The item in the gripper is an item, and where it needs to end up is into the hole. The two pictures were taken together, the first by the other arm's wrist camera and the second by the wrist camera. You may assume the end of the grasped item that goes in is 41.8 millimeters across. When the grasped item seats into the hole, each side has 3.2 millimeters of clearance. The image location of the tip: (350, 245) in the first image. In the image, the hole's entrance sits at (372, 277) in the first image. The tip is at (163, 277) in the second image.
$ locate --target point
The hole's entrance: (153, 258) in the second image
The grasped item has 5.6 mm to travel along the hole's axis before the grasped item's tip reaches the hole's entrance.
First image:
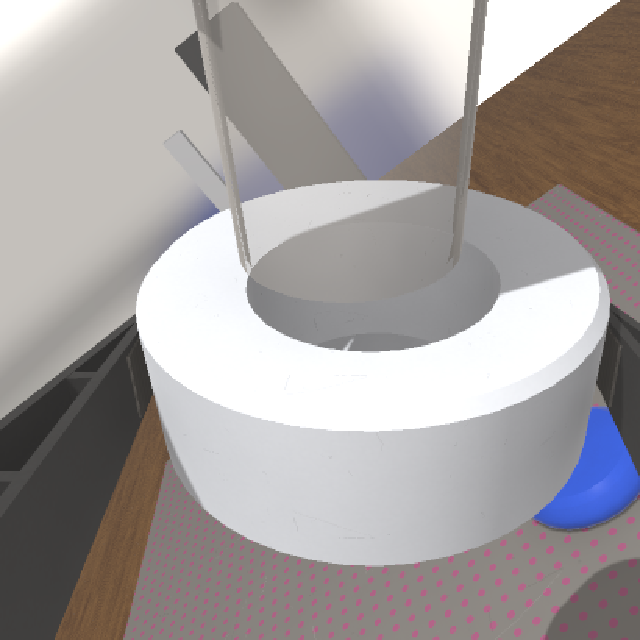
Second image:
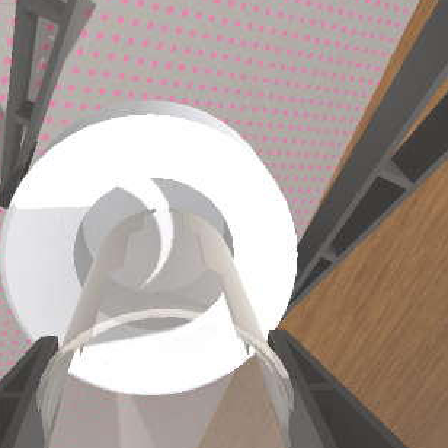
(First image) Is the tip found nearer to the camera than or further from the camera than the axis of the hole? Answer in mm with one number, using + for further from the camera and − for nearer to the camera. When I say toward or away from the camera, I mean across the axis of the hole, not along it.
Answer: 2
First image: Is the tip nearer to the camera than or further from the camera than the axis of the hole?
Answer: further
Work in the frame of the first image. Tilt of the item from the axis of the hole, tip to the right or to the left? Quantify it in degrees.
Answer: 0°
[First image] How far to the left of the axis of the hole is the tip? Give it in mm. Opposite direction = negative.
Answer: 4
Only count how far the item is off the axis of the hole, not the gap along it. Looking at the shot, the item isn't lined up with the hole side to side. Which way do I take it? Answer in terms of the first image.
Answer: Right
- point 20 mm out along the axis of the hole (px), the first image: (370, 178)
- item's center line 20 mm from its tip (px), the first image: (346, 142)
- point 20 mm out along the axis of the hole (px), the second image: (153, 283)
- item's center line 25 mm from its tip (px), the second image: (163, 314)
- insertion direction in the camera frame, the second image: [0.01, -0.46, 0.89]
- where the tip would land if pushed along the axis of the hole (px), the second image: (162, 270)
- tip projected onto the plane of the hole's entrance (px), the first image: (351, 271)
